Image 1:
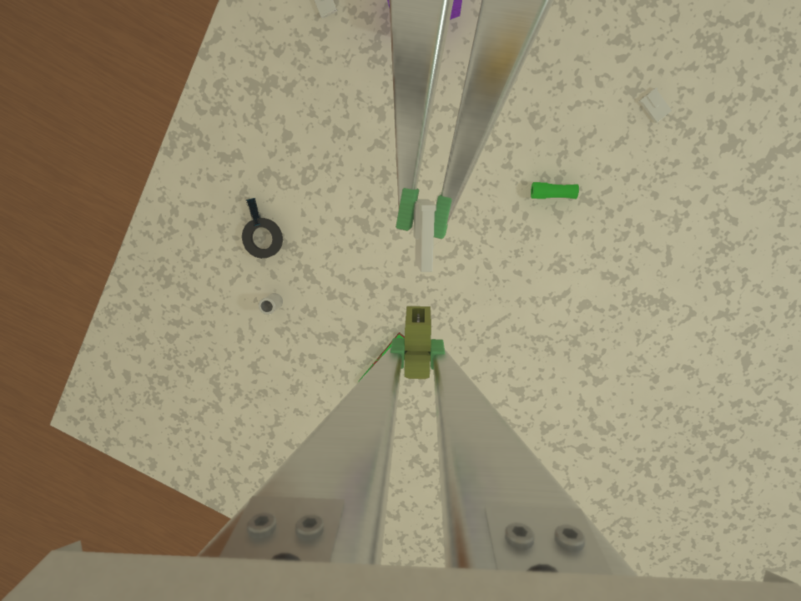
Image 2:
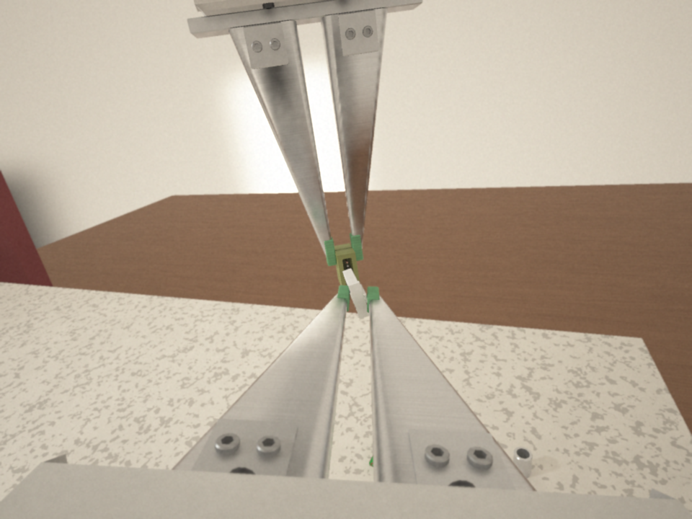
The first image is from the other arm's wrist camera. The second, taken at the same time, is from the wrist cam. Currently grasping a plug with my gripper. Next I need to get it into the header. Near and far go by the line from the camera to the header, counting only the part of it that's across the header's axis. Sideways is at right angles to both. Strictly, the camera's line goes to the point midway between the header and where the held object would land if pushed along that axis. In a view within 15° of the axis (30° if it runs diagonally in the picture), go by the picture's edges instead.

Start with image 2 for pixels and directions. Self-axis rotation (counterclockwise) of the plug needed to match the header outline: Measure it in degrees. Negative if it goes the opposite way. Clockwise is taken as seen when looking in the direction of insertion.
-9
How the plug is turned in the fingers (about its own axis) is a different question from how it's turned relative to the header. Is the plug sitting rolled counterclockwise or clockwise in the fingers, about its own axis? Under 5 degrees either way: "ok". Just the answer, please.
counterclockwise
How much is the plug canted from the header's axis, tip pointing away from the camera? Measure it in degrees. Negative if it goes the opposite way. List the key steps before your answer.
Tip at (351, 283)
20 mm back along its center line: (357, 297)
If it were straight, that would be at (357, 297)
The difference has a component of 0.0 px away from the camera
At about 2.07 px/mm, that's 0.0 / 2.07 = 0.0 mm
Its rear end leans asin(0.0 / 20) = 0° that way
Answer: 0
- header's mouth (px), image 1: (418, 315)
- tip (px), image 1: (423, 266)
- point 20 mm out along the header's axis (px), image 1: (419, 266)
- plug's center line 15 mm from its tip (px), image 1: (424, 227)
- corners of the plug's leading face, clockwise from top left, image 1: (414, 261), (426, 261), (432, 272), (420, 272)
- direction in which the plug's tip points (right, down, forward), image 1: [-0.01, 0.94, 0.34]
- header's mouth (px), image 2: (348, 272)
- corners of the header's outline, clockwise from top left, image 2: (342, 259), (351, 257), (355, 284), (346, 286)
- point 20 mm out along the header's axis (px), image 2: (354, 283)
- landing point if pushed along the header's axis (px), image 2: (346, 271)
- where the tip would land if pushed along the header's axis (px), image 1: (422, 315)
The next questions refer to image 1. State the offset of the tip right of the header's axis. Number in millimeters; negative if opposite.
1.5
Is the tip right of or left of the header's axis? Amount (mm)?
1.5 mm right
